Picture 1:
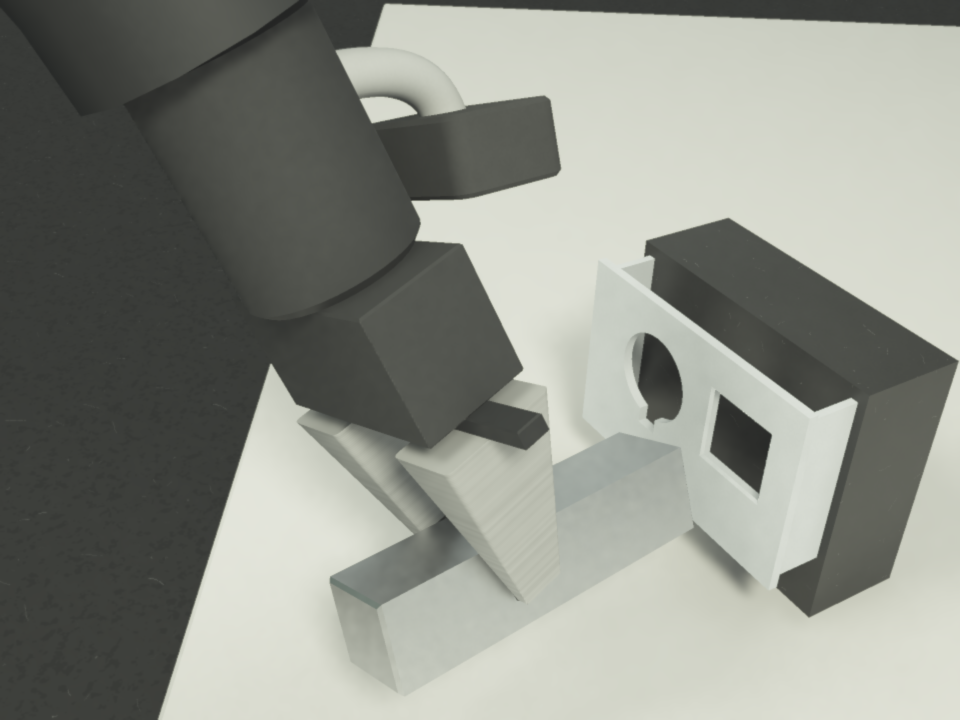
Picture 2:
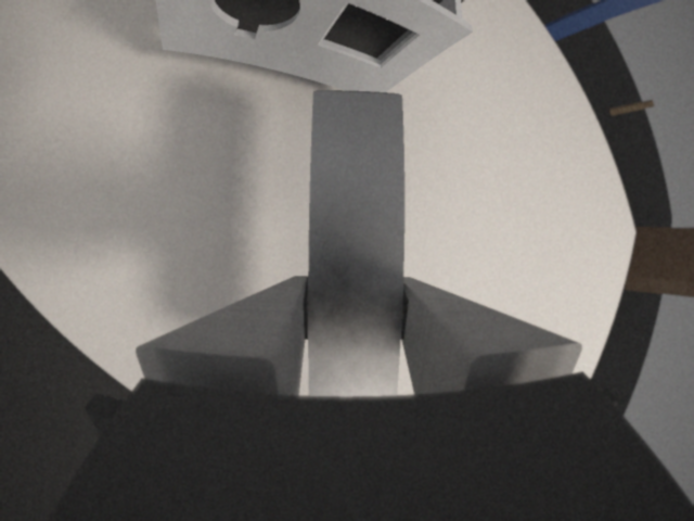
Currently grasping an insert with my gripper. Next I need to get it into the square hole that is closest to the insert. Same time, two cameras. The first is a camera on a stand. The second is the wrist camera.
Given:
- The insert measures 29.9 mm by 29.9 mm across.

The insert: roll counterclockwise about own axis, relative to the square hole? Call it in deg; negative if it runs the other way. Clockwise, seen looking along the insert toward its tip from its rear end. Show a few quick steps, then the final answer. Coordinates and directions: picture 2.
Across its tip, its midline runs from (318, 106) to (391, 109)
Matched to the square hole, that would run from (320, 100) to (386, 114)
So it's rolled about 22° counterclockwise
Final answer: 22
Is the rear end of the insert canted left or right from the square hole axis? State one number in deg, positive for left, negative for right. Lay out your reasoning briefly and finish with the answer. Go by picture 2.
Tip at (355, 107)
50 mm back along its center line: (354, 238)
If it were straight, that would be at (337, 236)
The difference has a component of 17.4 px right
At about 2.85 px/mm, that's 17.4 / 2.85 = 6.1 mm
Its rear end leans asin(6.1 / 50) = 7° that way, so its tip points left
Final answer: -7
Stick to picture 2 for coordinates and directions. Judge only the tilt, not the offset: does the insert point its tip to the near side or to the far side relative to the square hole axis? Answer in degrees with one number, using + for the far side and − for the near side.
-3
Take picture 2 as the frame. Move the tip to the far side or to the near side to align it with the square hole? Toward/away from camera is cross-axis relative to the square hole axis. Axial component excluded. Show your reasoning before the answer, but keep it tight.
Picture 2: tip at (355, 107), square hole at (366, 38)
Picture 1: tip at (658, 477), square hole at (734, 445)
Let g be the gap along the axis, d the offset away from picture 2's camera, and s the offset to the right in picture 2
s ≈ -0.4 mm
In picture 2 it looks 27.0 mm out along the axis: 0.76 g + 0.65 d = 27.0
In picture 1 it looks 0.8 mm across the axis (down is positive): 0.9 d + 0.44 s = 0.8
Solving: g = 34.6 mm, d = 1.1 mm
Final answer: Near side
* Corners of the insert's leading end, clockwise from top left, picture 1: (624, 434), (680, 448), (693, 522), (637, 504)
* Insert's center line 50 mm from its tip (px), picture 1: (549, 536)
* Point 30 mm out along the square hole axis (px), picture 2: (357, 96)
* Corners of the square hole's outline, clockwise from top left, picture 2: (348, 4), (417, 34), (380, 66), (320, 44)
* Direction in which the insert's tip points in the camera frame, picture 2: [0.02, -1.00, -0.05]
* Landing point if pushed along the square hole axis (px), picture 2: (365, 39)
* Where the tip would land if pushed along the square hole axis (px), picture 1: (733, 448)
